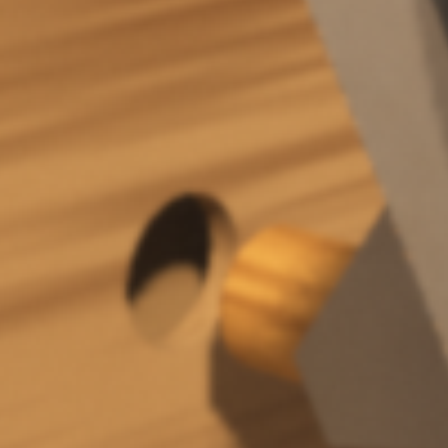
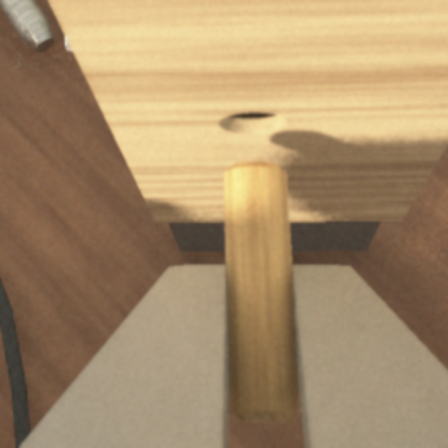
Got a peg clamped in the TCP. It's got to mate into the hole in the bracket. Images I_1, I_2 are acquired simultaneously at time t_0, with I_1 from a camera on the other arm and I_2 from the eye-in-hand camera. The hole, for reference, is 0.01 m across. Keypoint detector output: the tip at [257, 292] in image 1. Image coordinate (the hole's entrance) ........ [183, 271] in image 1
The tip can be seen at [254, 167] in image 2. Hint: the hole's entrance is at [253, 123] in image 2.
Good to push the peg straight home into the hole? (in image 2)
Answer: Yes. It's lined up and straight, so push it straight in.
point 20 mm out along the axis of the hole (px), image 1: [432, 348]
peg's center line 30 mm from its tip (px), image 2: [265, 414]
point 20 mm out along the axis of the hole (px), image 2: [259, 271]
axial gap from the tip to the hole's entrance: 6.3 mm
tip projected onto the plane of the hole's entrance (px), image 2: [252, 123]
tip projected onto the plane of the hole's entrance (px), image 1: [182, 269]
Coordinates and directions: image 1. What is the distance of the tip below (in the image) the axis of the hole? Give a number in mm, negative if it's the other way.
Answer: -0.1
